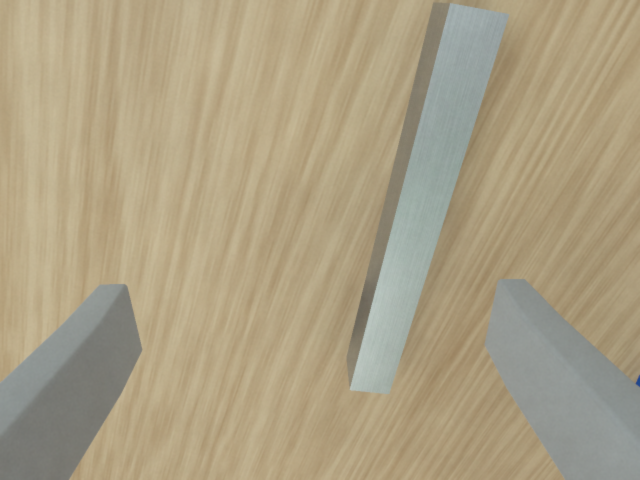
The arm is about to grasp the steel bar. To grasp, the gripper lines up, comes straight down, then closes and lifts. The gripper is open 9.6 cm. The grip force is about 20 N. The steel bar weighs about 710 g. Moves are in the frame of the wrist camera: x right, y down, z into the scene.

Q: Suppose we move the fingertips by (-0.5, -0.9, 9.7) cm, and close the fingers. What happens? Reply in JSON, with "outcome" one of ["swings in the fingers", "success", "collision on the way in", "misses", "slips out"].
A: {"outcome": "collision on the way in"}

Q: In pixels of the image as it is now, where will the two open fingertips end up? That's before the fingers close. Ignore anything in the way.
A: (206, 265) and (406, 262)

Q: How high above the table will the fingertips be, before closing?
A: 0.6 cm

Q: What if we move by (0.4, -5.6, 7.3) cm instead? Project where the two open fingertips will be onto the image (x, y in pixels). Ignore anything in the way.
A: (213, 159) and (436, 157)

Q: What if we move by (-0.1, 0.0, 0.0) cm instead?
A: (131, 318) and (486, 313)

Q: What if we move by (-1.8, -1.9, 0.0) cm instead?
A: (68, 249) and (425, 245)

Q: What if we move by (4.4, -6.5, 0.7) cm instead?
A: (300, 85) and (635, 83)

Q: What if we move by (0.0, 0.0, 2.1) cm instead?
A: (162, 307) and (466, 303)
